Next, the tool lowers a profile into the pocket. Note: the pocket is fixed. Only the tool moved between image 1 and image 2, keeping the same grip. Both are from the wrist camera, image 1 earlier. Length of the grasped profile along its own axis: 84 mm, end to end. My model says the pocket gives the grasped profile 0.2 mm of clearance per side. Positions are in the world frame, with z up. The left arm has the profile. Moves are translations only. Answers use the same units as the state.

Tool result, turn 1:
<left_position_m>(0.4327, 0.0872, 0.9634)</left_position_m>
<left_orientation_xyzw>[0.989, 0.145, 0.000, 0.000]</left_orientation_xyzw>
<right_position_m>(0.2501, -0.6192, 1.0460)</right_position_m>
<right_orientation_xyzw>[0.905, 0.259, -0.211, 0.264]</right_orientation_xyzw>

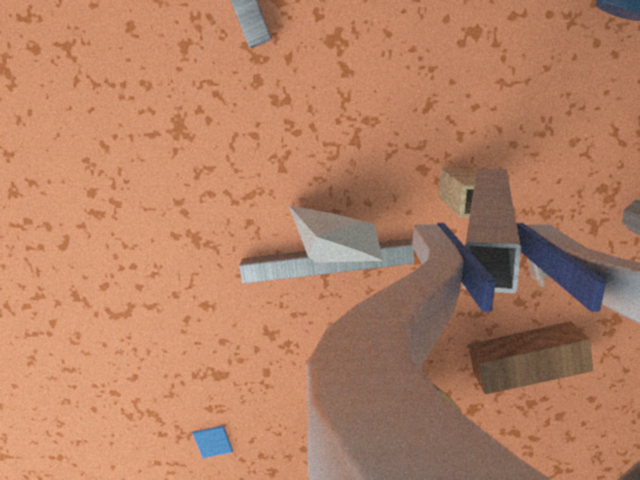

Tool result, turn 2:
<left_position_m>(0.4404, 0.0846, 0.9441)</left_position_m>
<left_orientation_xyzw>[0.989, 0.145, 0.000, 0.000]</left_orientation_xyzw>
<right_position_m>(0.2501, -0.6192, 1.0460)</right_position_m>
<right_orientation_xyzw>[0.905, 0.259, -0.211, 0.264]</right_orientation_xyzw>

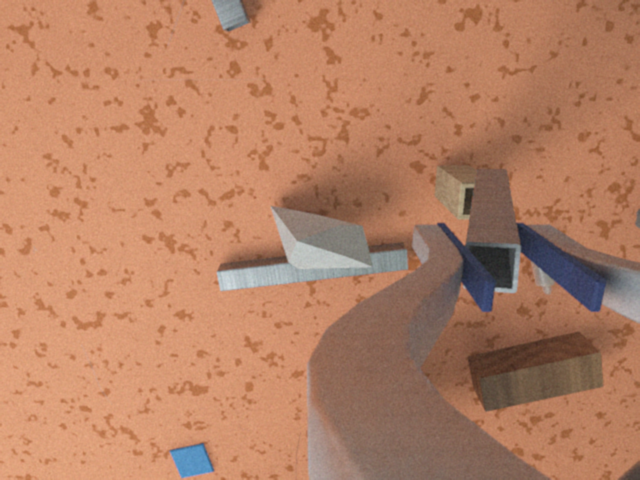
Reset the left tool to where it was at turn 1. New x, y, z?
(0.4327, 0.0872, 0.9634)
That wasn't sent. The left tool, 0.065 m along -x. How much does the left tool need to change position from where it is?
(-0.0650, 0.0000, 0.0000)
